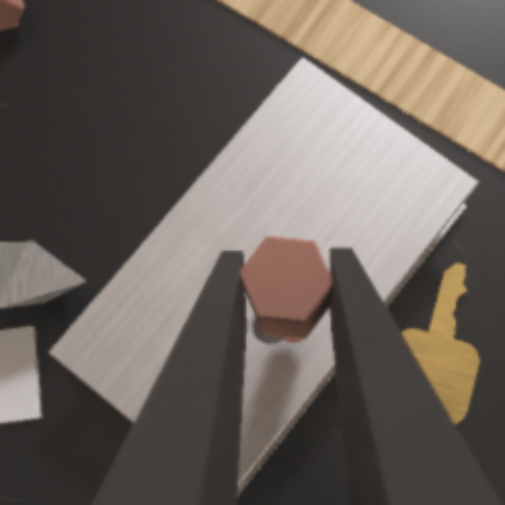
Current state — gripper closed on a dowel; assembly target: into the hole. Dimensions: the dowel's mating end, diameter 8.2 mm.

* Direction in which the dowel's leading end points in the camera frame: [0.05, 0.16, 0.99]
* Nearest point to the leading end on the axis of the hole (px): (270, 319)
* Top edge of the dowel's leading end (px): (293, 307)
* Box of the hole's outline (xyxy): [252, 307, 289, 343]
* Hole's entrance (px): (270, 325)
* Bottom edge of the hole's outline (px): (270, 343)

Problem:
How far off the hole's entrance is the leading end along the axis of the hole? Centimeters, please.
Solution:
Unclear from nearly end-on: roughly 0.00 to 1.40 cm. A side view would settle it.

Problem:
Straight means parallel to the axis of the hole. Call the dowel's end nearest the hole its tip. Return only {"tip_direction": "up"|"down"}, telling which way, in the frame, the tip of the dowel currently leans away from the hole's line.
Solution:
{"tip_direction": "up"}

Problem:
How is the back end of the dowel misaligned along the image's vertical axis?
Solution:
Tilted down
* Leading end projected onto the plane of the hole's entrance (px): (293, 331)
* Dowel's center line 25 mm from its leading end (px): (290, 307)
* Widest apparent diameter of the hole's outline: 37 px
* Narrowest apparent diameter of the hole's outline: 36 px
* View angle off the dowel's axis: 8°
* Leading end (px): (293, 325)
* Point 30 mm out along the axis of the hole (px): (266, 295)
